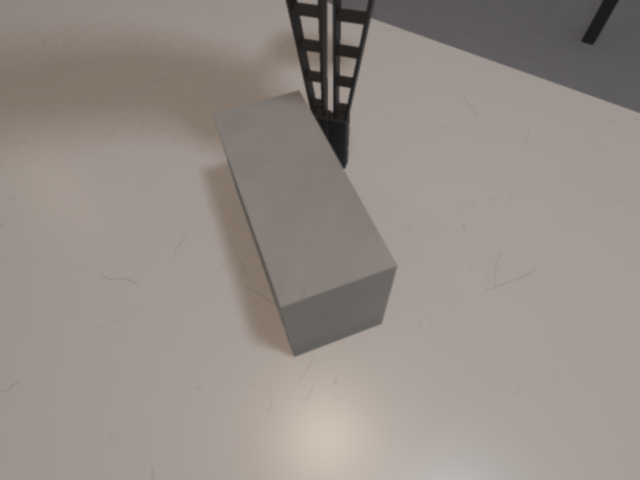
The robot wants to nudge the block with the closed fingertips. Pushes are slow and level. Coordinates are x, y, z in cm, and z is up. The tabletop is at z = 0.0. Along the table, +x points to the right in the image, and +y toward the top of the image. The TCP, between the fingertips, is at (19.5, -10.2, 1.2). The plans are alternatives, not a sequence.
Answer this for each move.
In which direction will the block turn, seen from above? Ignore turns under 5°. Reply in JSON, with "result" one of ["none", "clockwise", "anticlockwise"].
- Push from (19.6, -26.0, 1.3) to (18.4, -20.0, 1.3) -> {"result": "none"}
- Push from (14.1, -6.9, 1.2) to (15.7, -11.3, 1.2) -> {"result": "none"}
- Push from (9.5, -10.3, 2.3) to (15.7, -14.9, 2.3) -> {"result": "clockwise"}
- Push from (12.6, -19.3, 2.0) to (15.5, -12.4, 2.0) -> {"result": "clockwise"}
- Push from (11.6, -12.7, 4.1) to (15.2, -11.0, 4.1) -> {"result": "clockwise"}
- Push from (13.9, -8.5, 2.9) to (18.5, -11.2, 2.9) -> {"result": "clockwise"}
